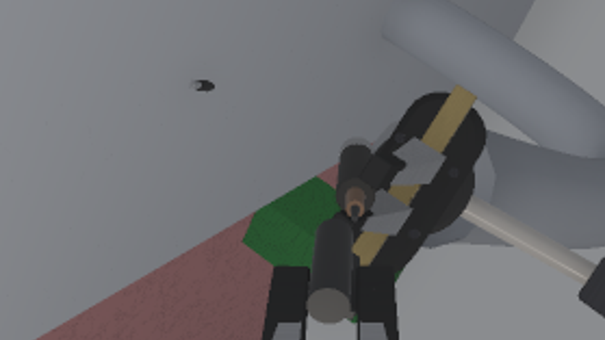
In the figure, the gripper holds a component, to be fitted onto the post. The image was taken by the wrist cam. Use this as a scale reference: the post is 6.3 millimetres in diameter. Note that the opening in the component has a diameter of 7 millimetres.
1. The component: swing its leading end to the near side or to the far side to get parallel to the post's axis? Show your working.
Leading end at (334, 234)
30 mm back along its center line: (329, 292)
If it were straight, that would be at (330, 275)
The difference has a component of 17.3 px to the far side
At about 3.61 px/mm, that's 17.3 / 3.61 = 4.8 mm
Its back end leans asin(4.8 / 30) = 9° that way, so its leading end points to the near side
Final answer: Far side

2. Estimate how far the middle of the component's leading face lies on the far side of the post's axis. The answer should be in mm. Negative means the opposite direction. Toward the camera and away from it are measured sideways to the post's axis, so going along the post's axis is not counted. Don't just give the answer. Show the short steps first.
Leading end at (334, 234), post at (354, 218)
Gap along the axis ≈ 15.3 mm
Pushed straight on, it lands at (336, 217)
Its miss has a component of 0.4 px to the near side
Scale that way ≈ 3.1 px/mm
Offset = 0.4 / 3.1 = 0.1 mm
Final answer: -0.1

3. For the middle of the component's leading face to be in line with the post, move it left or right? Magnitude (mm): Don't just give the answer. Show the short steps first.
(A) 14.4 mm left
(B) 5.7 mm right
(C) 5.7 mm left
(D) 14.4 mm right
Leading end at (334, 234), post at (354, 218)
Gap along the axis ≈ 15.3 mm
Pushed straight on, it lands at (336, 217)
Its miss has a component of 18.8 px left
Scale that way ≈ 3.29 px/mm
Offset = 18.8 / 3.29 = 5.7 mm
Final answer: B

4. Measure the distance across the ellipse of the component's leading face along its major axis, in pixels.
38 px

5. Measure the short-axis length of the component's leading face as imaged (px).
32 px

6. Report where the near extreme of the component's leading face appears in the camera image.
(335, 218)

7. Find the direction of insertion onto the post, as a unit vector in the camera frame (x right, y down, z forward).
[0.01, -0.24, 0.97]

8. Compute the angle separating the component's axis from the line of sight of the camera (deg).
30°

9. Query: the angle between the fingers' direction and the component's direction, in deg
1°

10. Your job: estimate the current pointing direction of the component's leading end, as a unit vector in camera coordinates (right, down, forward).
[0.02, -0.39, 0.92]

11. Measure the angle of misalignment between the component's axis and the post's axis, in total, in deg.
9°
